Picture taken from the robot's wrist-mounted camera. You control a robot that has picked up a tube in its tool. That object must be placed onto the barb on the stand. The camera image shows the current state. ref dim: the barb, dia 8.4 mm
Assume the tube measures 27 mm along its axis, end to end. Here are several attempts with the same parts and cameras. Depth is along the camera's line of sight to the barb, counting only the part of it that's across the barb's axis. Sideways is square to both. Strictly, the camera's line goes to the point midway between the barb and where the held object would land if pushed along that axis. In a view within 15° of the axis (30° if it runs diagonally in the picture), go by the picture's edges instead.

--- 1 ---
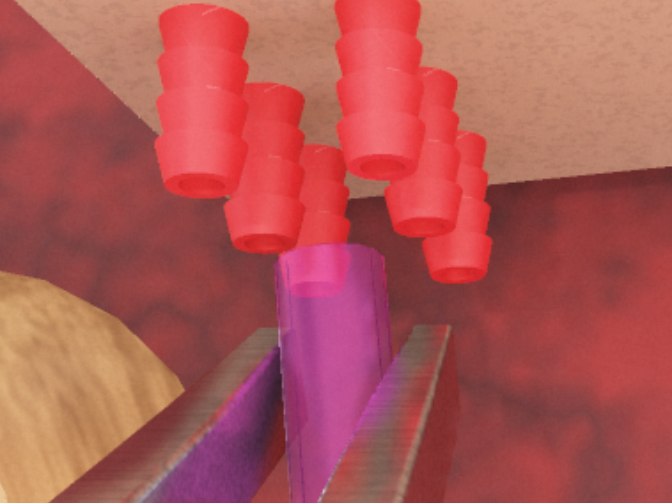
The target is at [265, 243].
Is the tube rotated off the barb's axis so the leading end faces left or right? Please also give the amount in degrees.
left, 3 deg
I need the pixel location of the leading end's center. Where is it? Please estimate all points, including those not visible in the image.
[329, 259]

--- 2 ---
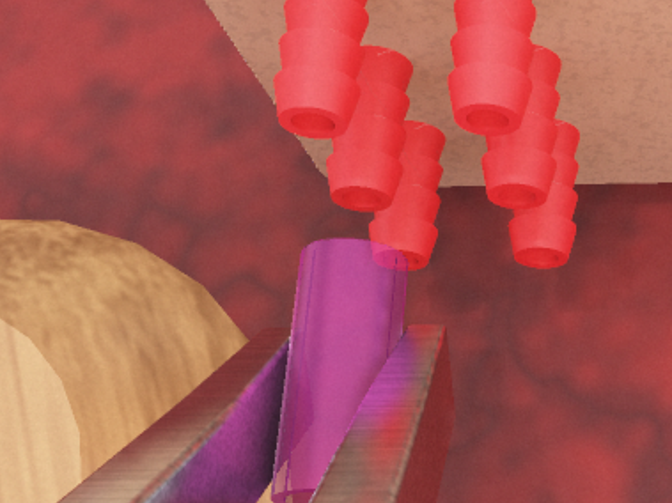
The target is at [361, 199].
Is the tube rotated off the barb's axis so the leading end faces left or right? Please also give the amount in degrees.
0 deg
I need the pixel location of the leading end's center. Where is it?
[355, 257]

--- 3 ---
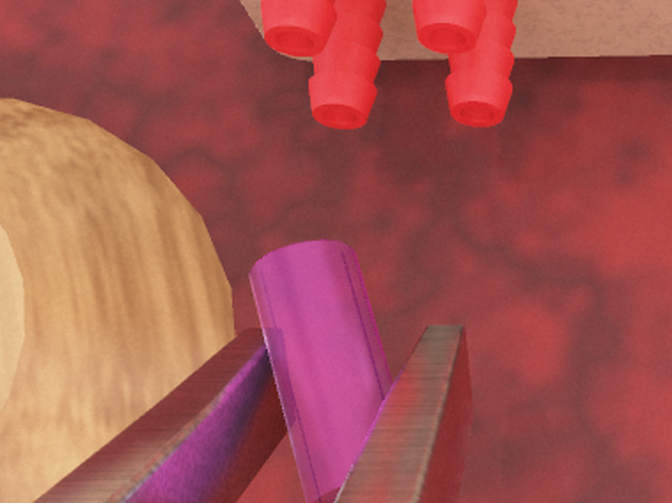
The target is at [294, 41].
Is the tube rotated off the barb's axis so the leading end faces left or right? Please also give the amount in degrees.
left, 19 deg
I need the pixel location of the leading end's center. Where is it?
[302, 264]

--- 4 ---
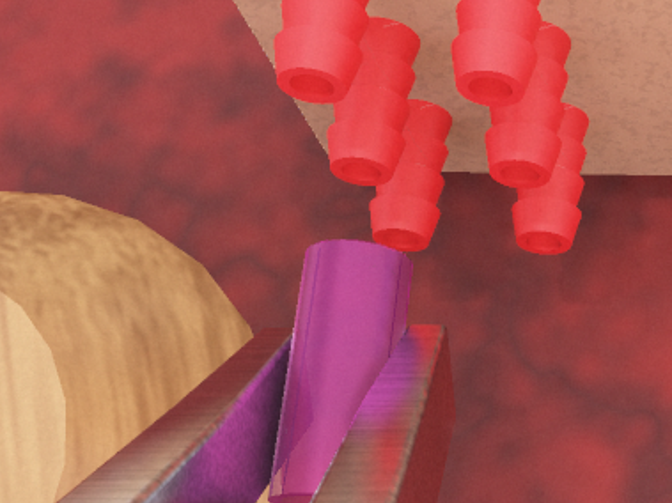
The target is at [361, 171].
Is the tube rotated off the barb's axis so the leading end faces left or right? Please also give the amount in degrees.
left, 1 deg
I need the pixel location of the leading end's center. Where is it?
[360, 257]

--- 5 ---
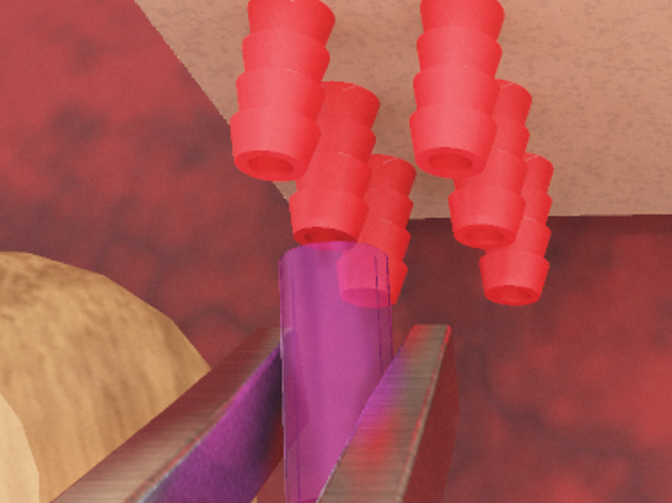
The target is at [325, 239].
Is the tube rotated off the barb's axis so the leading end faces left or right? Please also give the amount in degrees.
left, 8 deg
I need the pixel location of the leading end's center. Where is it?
[334, 259]
